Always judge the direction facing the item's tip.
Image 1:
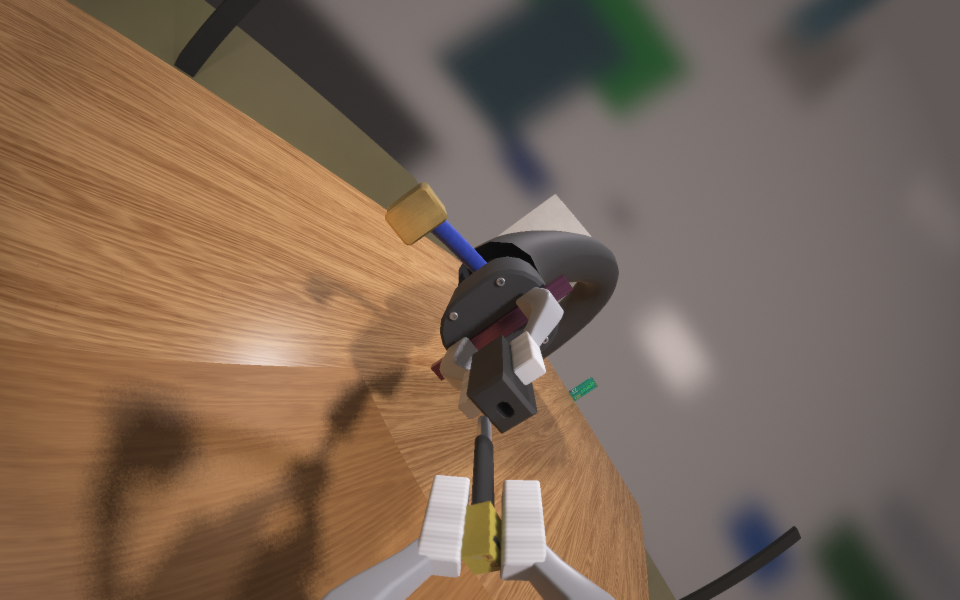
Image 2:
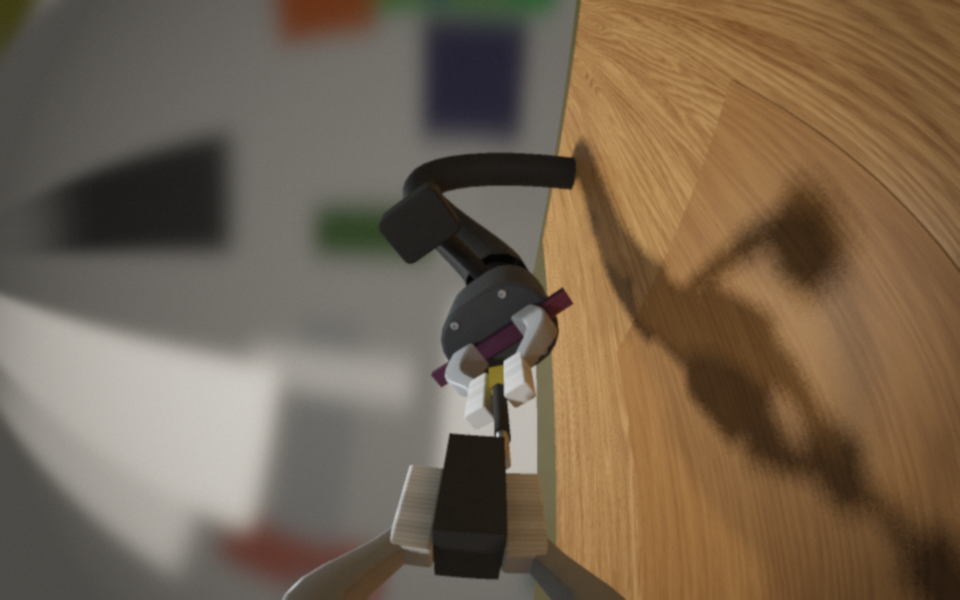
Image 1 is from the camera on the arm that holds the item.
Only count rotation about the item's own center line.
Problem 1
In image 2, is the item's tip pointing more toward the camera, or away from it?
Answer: Toward

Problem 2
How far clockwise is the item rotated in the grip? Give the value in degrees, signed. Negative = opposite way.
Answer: 23.2
